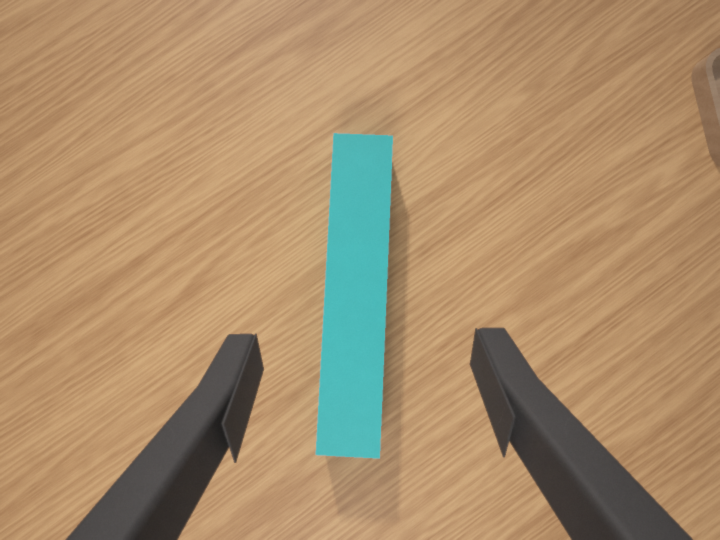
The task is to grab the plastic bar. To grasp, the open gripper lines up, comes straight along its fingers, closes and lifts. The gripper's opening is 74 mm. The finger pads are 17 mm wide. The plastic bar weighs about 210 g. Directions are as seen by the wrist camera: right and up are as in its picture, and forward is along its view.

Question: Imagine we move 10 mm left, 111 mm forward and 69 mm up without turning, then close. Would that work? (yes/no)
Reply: yes
